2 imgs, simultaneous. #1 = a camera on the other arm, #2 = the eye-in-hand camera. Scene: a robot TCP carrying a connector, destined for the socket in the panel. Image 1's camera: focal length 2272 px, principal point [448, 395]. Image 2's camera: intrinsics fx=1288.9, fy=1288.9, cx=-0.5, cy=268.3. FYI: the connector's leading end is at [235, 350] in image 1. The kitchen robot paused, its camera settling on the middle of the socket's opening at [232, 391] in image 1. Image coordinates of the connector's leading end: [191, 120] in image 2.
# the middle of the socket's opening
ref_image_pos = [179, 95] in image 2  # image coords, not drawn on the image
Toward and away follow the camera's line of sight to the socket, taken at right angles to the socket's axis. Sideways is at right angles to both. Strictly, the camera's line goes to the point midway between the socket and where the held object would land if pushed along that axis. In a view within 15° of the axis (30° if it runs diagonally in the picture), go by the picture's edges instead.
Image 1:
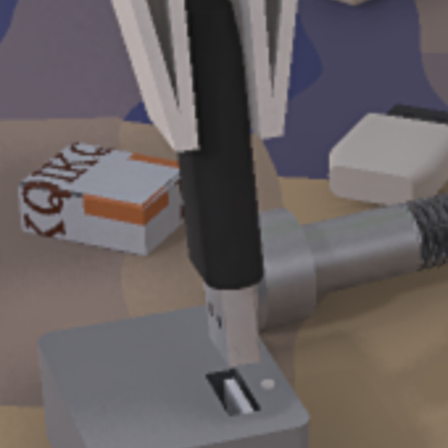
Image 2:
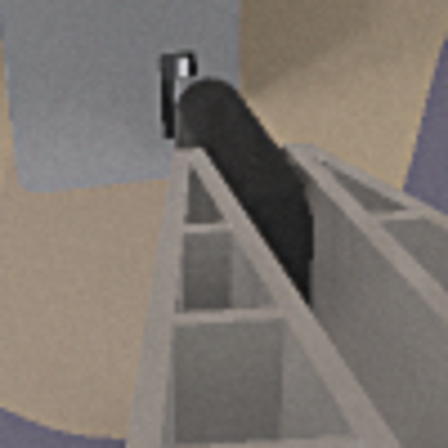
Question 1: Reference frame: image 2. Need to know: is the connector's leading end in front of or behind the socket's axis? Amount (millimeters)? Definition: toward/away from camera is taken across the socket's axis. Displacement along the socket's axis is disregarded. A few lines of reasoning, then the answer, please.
Image 2: tip at [191, 120], socket at [179, 95]
Image 1: tip at [235, 350], socket at [232, 391]
Let g be the gap along the axis, d the offset away from image 2's camera, and s the offset to the right in image 2
s ≈ 0.2 mm
In image 2 it looks 3.6 mm out along the axis: 0.43 g + 0.9 d = 3.6
In image 1 it looks 5.7 mm out along the axis: 0.86 g - 0.42 d + 0.29 s = 5.7
Solving: g = 6.9 mm, d = 0.7 mm
=> 0.7 mm behind

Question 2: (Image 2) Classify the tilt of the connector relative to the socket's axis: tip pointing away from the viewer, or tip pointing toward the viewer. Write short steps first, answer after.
If it were straight, the connector would be seen about 27° from end-on
It's seen about 19° from end-on
Its rear end leans 27 - 19 = 8° toward the viewer, so its tip points away from the viewer
=> away
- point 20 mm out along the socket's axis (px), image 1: [226, 265]
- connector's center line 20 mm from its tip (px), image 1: [220, 214]
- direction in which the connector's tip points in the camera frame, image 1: [0.06, 0.91, 0.40]
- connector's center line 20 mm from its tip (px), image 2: [219, 169]
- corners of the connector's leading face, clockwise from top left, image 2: [174, 76], [209, 74], [209, 164], [174, 166]
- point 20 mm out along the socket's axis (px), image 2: [207, 161]
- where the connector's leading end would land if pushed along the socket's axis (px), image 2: [182, 99]
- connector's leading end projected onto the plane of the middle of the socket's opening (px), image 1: [237, 393]
